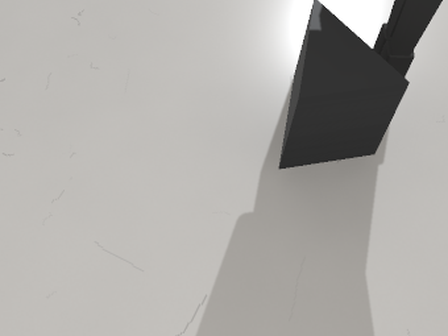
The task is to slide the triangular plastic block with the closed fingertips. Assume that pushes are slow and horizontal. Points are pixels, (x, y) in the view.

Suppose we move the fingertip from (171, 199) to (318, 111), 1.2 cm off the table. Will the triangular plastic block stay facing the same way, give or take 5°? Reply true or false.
false
